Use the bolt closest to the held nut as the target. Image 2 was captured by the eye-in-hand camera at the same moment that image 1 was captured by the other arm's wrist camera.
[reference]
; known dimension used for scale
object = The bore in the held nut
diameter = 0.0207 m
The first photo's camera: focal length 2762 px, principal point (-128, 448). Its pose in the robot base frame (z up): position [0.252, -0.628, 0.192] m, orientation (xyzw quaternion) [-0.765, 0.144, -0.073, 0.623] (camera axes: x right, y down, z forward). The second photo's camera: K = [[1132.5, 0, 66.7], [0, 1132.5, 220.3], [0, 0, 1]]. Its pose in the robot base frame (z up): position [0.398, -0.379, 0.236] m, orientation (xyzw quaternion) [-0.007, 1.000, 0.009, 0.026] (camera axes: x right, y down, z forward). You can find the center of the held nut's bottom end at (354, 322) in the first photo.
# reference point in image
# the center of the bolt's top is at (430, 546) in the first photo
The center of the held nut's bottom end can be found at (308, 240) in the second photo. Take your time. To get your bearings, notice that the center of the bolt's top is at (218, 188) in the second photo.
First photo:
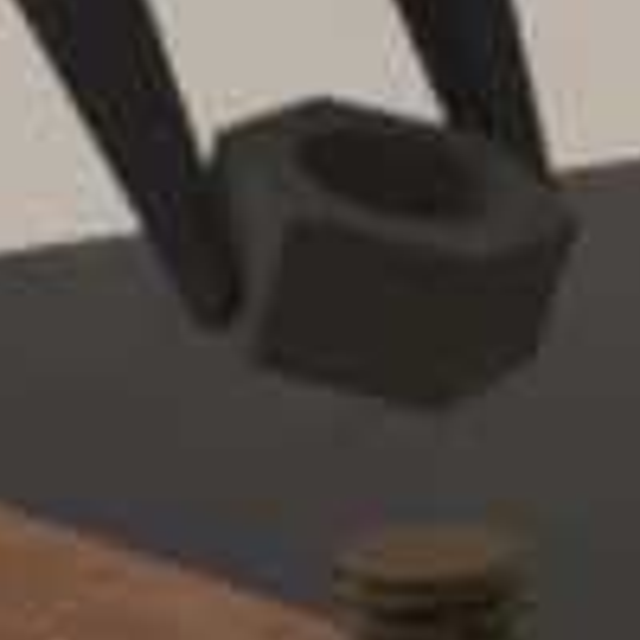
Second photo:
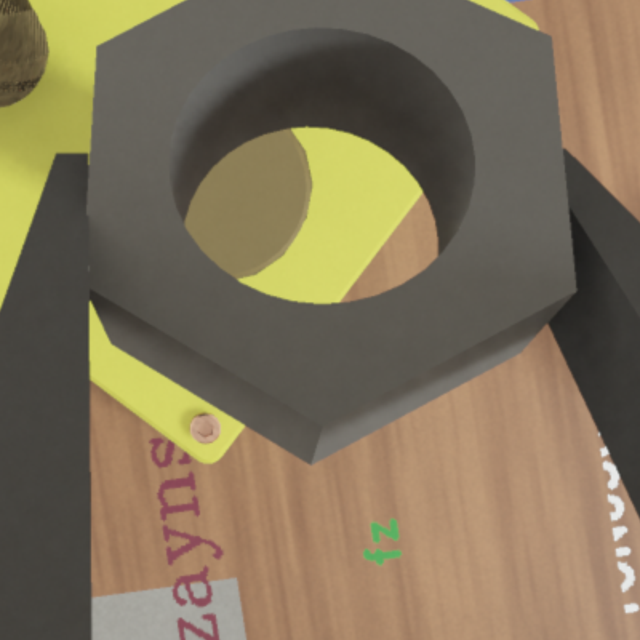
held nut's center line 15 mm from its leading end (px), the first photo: (391, 191)
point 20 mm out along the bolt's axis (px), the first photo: (426, 356)
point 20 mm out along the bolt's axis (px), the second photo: (237, 186)
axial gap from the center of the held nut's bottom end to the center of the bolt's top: 23.6 mm
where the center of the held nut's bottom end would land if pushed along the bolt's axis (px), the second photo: (271, 232)
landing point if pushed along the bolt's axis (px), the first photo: (361, 544)
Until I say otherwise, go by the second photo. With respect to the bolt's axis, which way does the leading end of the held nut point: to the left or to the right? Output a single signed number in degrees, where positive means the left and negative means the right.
-6
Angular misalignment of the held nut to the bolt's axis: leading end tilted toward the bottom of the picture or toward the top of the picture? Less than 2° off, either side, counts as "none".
down
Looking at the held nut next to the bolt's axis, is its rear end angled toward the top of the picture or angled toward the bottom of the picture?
up
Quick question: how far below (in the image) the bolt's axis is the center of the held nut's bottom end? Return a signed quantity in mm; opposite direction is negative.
+4.6
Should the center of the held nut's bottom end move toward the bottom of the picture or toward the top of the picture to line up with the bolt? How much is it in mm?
up, 4.6 mm
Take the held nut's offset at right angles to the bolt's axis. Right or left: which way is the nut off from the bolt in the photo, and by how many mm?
Right, 5.5 mm
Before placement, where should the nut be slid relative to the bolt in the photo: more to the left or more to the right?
It should be slid more to the left.
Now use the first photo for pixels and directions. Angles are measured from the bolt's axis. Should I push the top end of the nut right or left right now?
Left
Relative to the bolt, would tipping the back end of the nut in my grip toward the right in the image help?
No
